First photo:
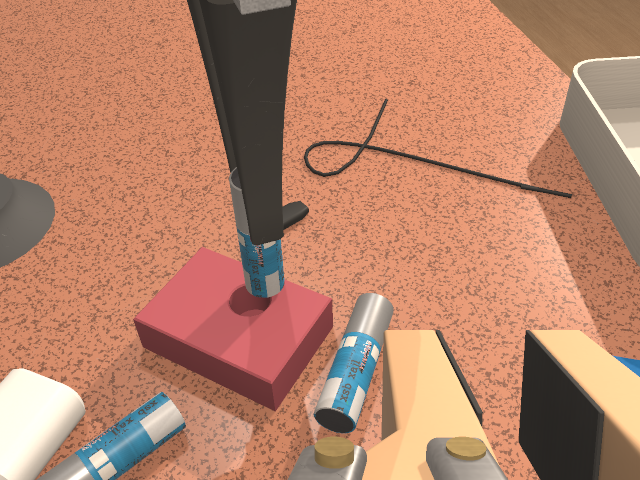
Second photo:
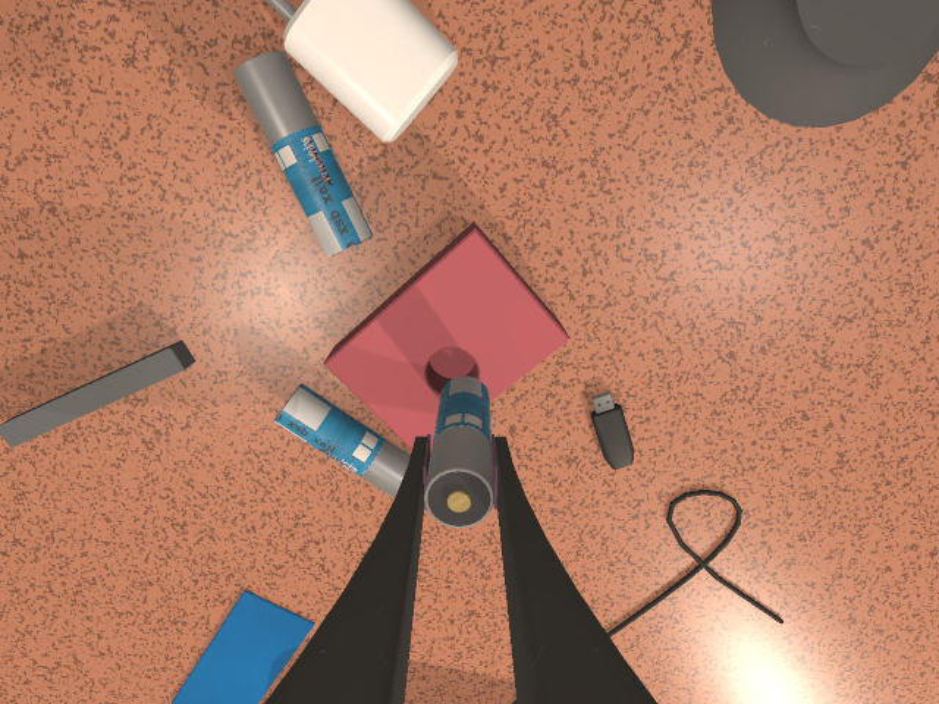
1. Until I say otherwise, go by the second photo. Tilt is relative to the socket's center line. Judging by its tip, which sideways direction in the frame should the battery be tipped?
Left
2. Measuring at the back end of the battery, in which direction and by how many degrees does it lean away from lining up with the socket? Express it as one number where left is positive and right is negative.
+2°
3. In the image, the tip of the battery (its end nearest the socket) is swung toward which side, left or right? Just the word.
right
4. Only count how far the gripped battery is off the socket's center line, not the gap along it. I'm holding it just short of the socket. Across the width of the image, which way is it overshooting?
To the right.
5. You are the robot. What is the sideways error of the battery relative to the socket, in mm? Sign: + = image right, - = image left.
+4.8 mm
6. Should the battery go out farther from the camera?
No
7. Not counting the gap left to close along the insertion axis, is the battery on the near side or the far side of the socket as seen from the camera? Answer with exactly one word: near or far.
far
